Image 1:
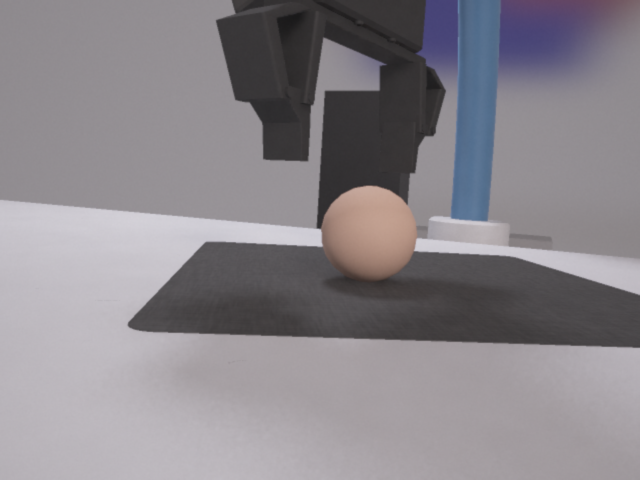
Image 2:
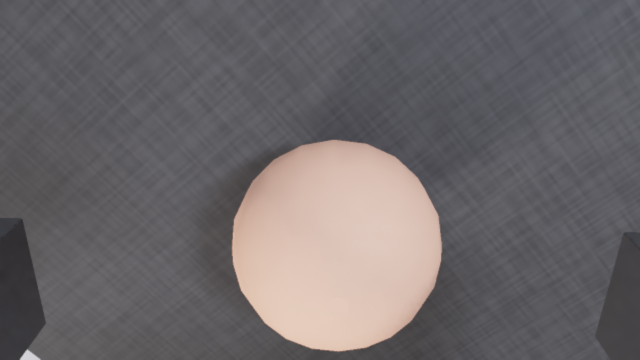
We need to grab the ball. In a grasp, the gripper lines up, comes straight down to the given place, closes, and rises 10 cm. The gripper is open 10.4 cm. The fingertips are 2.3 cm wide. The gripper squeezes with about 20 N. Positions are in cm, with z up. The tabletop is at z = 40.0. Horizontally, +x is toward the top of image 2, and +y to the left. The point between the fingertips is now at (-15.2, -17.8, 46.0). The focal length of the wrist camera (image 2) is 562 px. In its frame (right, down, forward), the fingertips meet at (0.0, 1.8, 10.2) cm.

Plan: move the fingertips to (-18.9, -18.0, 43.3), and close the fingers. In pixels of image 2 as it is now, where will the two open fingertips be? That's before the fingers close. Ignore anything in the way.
(126, 338) and (539, 348)

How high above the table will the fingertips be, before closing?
3.3 cm

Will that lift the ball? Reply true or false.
false
